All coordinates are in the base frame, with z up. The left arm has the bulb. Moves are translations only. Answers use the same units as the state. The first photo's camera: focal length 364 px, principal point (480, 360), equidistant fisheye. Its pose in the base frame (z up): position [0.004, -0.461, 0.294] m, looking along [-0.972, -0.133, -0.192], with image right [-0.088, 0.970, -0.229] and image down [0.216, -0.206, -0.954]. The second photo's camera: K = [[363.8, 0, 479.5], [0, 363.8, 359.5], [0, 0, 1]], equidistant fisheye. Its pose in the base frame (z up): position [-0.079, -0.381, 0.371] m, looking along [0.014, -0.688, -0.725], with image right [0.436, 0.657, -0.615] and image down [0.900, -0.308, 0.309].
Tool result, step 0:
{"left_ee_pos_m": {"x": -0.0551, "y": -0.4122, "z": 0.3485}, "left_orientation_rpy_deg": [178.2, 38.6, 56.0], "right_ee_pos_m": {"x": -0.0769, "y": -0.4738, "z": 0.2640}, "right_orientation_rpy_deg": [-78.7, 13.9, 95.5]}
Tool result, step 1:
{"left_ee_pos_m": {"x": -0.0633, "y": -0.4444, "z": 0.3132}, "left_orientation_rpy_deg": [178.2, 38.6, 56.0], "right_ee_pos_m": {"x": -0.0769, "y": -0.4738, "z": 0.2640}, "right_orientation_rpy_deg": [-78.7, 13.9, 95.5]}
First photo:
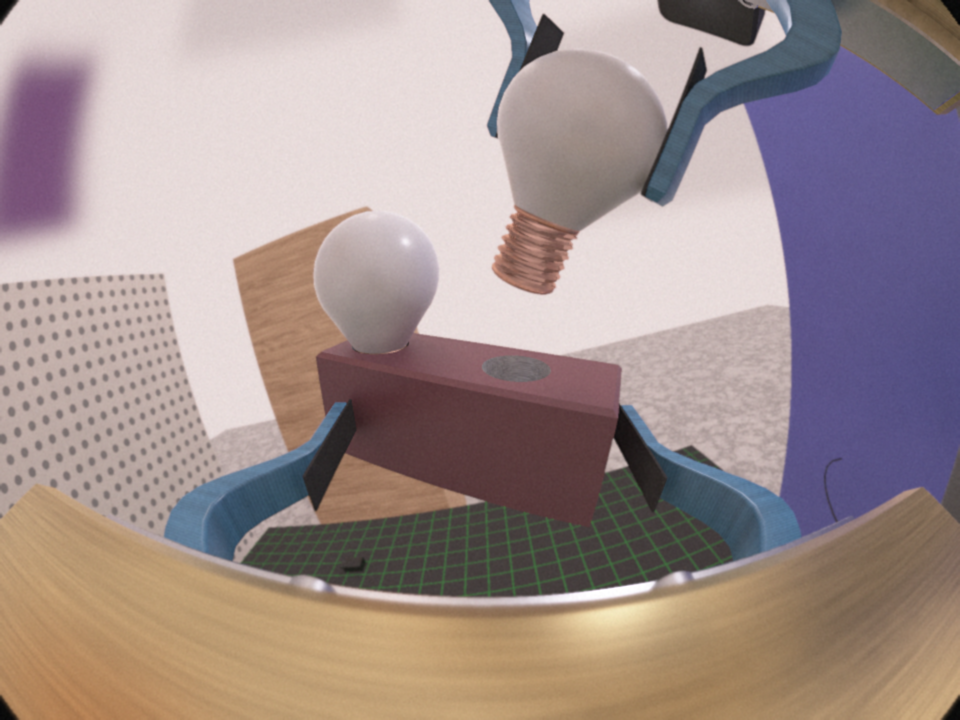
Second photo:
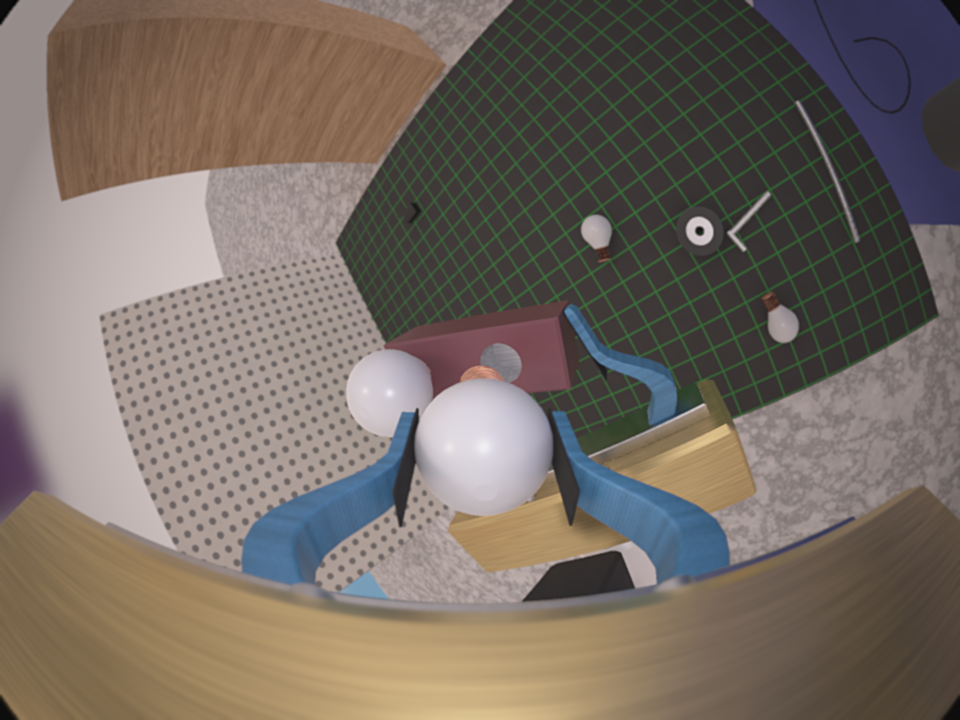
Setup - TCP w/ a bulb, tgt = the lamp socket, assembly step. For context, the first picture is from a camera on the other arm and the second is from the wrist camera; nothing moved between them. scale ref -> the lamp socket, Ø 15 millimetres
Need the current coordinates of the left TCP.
{"x": -0.0633, "y": -0.4444, "z": 0.3132}

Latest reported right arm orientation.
[-78.7, 13.9, 95.5]

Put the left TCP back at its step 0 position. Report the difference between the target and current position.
{"x": 0.0082, "y": 0.0322, "z": 0.0353}

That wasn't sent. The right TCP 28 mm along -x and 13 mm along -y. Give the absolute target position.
{"x": -0.1049, "y": -0.4868, "z": 0.2640}
